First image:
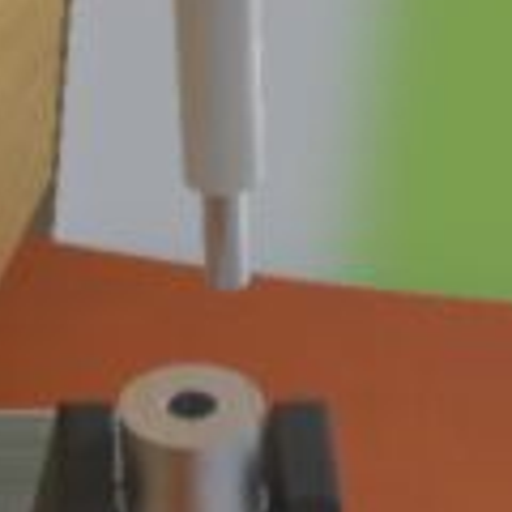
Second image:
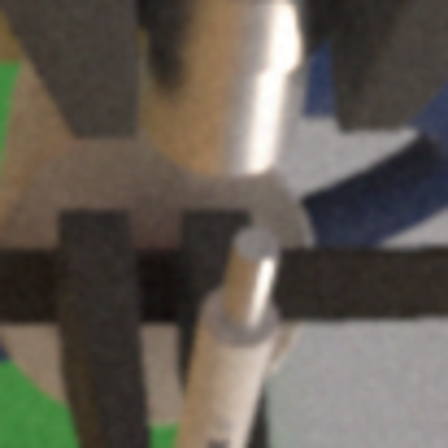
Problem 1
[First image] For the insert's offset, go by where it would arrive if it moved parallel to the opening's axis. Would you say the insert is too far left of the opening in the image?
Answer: No

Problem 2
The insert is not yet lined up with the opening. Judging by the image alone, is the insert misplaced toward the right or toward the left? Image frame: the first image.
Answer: Toward the right

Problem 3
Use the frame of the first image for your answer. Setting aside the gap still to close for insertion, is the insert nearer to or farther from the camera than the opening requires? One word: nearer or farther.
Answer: farther

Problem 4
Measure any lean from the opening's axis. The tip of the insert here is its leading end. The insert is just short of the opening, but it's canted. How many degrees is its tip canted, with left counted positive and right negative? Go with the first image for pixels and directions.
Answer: -2.1°

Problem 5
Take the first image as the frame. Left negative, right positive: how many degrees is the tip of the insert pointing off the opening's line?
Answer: 2.1°

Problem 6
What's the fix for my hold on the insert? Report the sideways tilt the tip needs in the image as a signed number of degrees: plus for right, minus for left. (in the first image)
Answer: -2.1°
